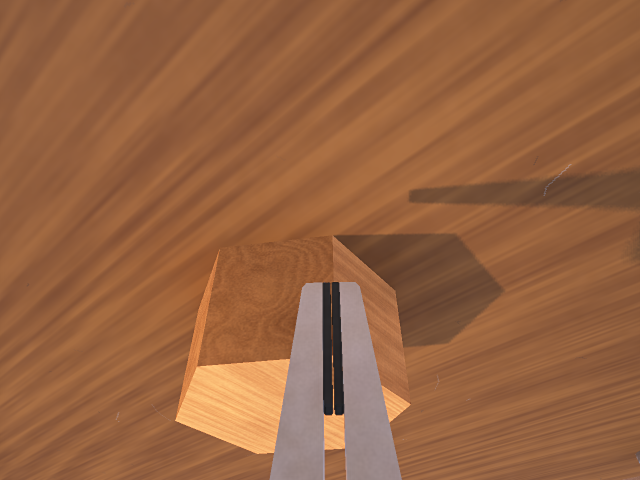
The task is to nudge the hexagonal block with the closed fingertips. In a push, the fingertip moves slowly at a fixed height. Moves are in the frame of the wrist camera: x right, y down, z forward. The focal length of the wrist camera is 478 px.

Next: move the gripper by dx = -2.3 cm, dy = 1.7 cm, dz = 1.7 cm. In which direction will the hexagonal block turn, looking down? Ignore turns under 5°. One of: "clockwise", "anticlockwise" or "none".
anticlockwise

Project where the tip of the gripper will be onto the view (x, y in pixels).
[250, 338]

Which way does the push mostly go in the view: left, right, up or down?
left

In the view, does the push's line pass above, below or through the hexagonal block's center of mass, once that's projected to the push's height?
Above it

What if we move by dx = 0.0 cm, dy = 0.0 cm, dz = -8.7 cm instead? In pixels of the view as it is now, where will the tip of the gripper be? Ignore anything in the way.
[358, 406]

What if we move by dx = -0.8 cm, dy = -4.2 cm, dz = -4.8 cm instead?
[288, 46]

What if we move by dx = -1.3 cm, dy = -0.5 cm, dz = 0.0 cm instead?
[279, 269]

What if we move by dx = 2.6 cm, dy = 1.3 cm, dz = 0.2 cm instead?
[433, 337]

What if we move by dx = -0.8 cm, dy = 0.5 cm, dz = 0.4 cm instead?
[300, 306]

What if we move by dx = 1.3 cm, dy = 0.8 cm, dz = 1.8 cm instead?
[375, 308]

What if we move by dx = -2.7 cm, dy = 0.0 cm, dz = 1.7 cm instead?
[235, 281]

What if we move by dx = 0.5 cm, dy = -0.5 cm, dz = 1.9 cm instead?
[347, 263]
